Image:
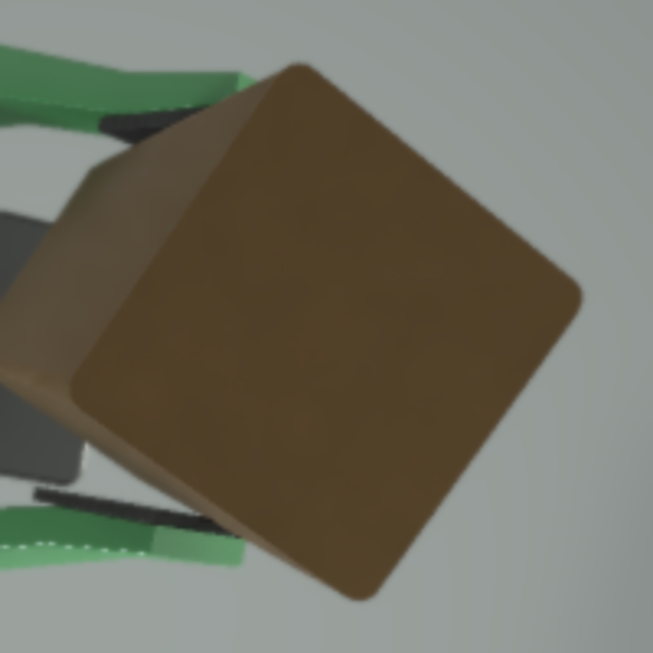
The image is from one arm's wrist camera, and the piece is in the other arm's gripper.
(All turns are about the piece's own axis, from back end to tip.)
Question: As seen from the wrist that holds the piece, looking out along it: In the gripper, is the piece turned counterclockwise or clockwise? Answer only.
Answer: Counterclockwise
